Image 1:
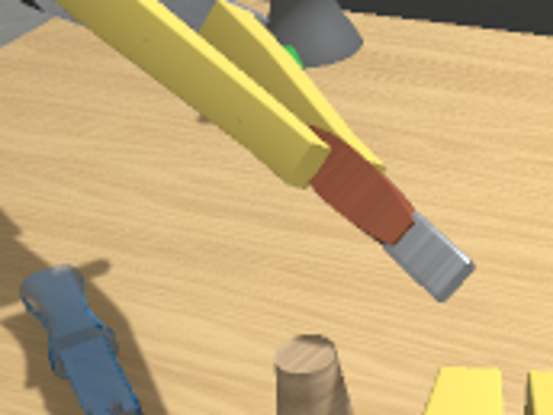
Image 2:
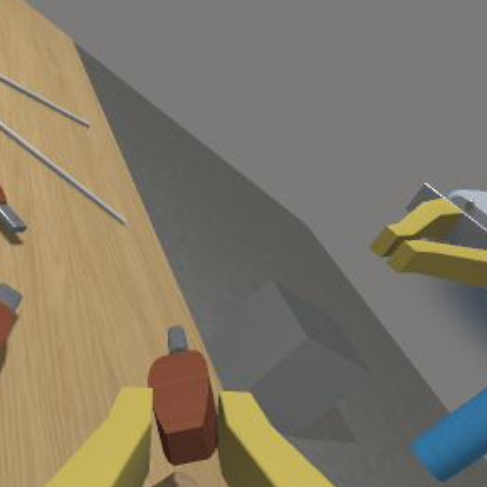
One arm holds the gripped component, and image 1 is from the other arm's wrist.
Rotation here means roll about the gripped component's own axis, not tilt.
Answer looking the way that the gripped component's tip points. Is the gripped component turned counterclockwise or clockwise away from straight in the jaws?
counterclockwise

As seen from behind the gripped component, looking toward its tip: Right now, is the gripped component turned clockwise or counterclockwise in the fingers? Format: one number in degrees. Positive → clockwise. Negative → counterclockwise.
-15.2
